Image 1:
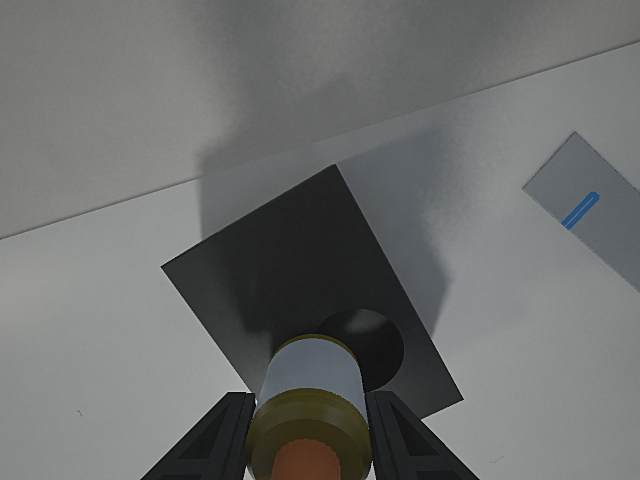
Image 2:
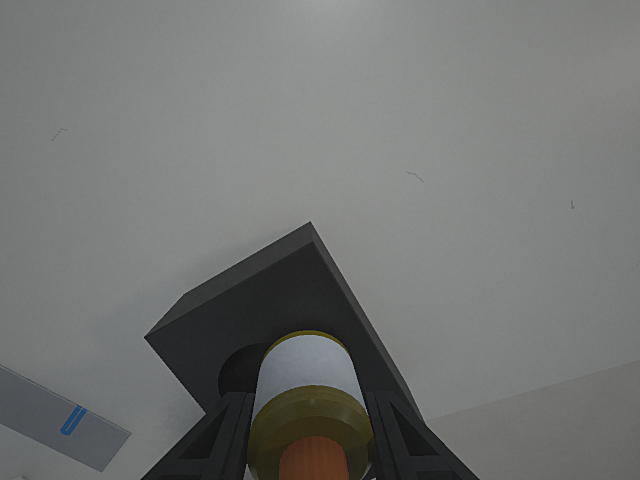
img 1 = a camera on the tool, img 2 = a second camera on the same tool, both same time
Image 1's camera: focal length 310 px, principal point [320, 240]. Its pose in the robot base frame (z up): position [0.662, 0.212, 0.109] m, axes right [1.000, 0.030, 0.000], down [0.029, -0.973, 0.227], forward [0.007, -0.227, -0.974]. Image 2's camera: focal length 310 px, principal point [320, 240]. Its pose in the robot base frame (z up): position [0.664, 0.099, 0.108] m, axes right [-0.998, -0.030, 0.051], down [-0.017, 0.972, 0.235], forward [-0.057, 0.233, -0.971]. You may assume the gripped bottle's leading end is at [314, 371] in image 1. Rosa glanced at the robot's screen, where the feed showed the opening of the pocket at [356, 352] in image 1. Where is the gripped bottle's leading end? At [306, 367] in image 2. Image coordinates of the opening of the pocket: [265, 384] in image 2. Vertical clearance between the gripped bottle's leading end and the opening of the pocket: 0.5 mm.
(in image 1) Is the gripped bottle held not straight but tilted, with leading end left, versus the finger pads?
no
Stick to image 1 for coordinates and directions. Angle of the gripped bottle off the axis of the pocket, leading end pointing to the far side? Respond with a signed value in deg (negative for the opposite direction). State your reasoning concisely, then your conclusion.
If it were straight, the gripped bottle would be seen about 36° from end-on
It's seen about 36° from end-on
Its tail end leans 36 - 36 = 0°
So: 0
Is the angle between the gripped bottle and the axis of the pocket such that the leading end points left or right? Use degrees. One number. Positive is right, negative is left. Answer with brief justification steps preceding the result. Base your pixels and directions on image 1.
Leading end at [314, 371]
30 mm back along its center line: [306, 469]
If it were straight, that would be at [312, 470]
The difference has a component of 5.2 px left
At about 5.17 px/mm, that's 5.2 / 5.17 = 1.0 mm
Its tail end leans asin(1.0 / 30) = 2° that way, so its leading end points right
So: 2
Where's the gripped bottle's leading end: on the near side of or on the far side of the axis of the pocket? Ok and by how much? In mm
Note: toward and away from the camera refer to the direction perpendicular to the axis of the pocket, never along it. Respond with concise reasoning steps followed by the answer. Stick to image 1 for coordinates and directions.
Image 1: leading end at [314, 371], pocket at [356, 352]
Image 2: leading end at [306, 367], pocket at [265, 384]
Let g be the gap along the axis, d the offset away from image 1's camera, and s the offset to the right in image 1
s ≈ -12.3 mm
In image 1 it looks 2.9 mm out along the axis: 0.55 g + 0.83 d + 0.1 s = 2.9
In image 2 it looks -5.7 mm out along the axis: 0.63 g - 0.75 d + 0.21 s = -5.7
Solving: g = 0.5 mm, d = 4.6 mm
So: far side, 4.6 mm
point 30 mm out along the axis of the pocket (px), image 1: [374, 444]
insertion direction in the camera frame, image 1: [0.00, -0.23, 0.97]
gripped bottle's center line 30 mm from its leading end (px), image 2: [313, 466]
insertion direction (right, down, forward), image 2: [-0.05, -0.23, 0.97]
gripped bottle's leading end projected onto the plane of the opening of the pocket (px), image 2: [306, 366]
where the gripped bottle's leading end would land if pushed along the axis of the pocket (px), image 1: [314, 370]
